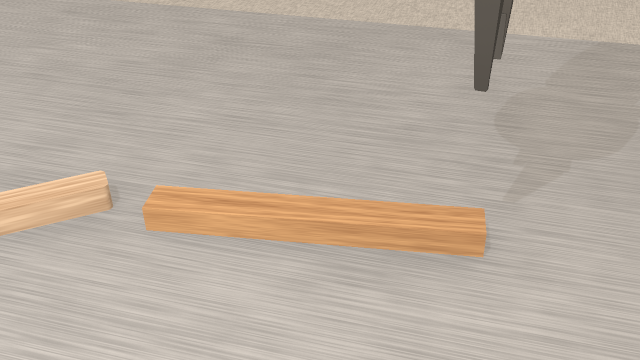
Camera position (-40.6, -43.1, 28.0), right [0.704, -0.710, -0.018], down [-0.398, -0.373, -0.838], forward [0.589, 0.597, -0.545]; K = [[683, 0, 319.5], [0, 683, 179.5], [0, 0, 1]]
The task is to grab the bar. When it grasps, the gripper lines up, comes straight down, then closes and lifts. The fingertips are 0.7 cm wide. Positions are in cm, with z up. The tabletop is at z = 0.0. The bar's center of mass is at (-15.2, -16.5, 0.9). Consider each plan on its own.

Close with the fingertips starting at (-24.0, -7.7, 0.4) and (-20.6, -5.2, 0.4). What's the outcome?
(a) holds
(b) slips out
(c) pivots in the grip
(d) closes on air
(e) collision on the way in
d

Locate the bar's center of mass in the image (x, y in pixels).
(312, 219)

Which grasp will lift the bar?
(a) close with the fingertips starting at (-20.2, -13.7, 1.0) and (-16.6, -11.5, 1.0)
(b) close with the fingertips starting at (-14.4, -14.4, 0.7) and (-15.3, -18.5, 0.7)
(a)

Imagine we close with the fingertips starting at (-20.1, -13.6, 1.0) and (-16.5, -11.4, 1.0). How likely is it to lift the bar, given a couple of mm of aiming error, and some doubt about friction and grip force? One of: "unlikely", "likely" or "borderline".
likely

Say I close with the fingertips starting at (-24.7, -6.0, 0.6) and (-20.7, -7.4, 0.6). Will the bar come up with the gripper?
No

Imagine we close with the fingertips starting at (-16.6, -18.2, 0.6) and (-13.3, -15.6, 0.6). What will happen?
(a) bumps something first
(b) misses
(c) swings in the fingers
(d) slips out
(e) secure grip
e

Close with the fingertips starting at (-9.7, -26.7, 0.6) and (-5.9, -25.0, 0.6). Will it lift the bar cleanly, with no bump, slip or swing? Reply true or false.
false
